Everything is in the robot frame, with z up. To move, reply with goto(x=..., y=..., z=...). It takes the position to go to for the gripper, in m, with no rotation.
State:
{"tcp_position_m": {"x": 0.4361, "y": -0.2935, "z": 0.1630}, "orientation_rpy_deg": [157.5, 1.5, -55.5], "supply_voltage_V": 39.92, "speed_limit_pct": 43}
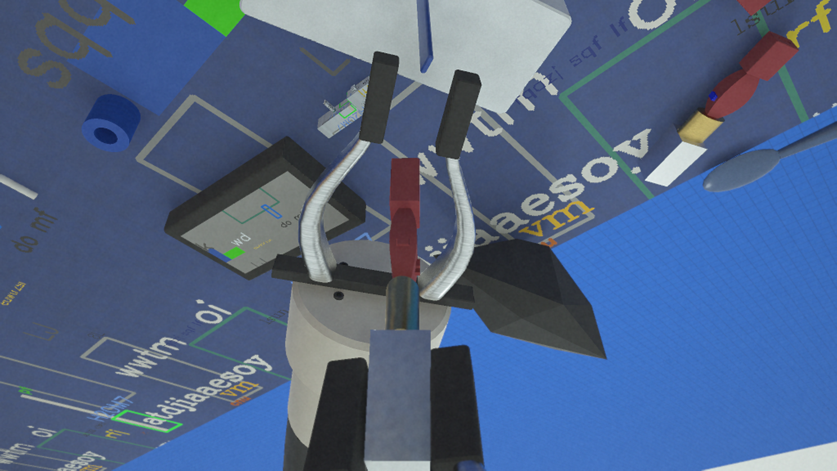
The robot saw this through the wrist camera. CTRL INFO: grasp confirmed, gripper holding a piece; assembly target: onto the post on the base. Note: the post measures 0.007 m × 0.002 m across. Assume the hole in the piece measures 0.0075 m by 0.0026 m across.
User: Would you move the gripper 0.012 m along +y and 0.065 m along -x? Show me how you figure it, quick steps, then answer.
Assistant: Now at {"x": 0.4361, "y": -0.2935, "z": 0.1630}
Move by {"x": -0.0650, "y": 0.0120, "z": 0.0000}
x: 0.4361 - 0.0650 = 0.3711
y: -0.2935 + 0.0120 = -0.2815
z: 0.1630 + 0.0000 = 0.1630
So: goto(x=0.3711, y=-0.2815, z=0.1630)
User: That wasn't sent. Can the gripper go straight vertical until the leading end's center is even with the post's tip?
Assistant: goto(x=0.4361, y=-0.2935, z=0.1382)
